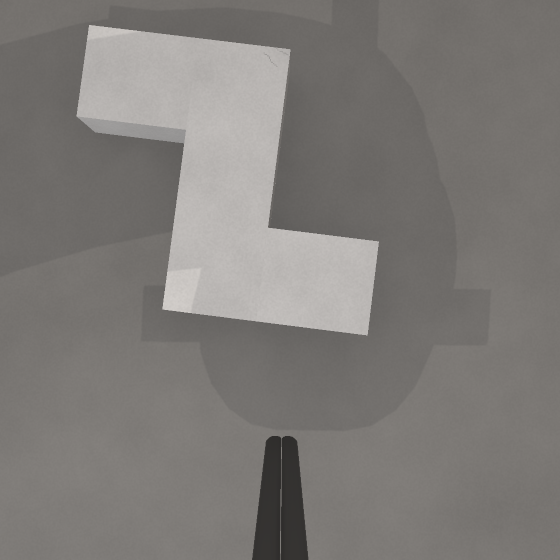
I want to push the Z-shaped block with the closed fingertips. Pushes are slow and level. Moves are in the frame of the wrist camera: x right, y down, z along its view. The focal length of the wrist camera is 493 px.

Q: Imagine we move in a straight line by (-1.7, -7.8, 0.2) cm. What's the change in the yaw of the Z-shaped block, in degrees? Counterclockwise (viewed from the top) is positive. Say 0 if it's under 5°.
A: 0
